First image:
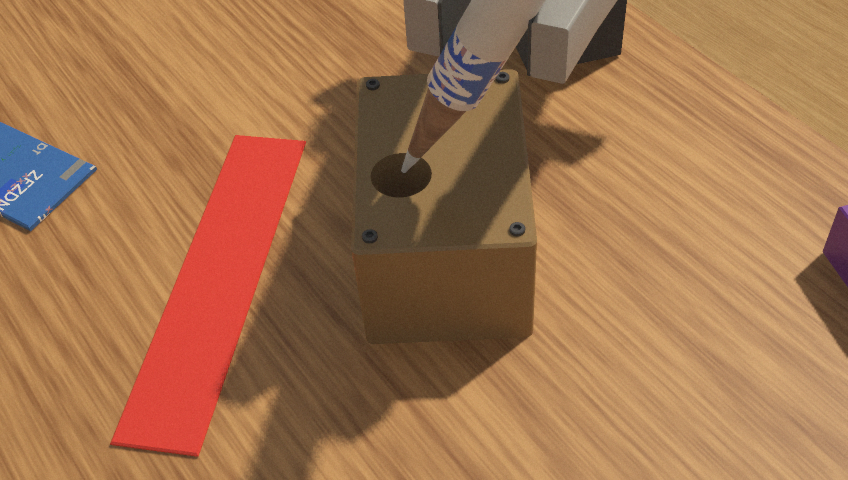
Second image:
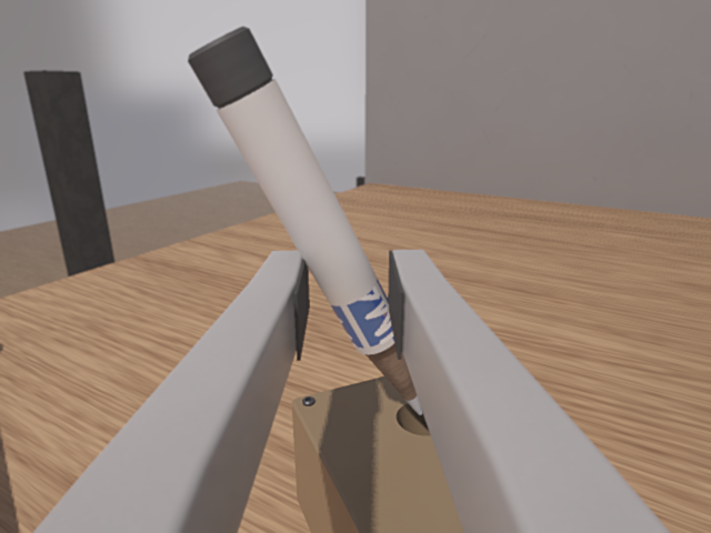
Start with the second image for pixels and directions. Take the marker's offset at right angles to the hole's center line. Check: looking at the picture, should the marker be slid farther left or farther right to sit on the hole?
Farther right
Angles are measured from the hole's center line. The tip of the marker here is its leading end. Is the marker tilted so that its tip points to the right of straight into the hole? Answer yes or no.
yes
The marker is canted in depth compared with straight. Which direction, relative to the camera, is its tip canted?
Away from the camera
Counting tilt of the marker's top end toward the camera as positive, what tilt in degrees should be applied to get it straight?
-13°
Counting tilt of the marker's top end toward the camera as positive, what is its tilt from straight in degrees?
13°
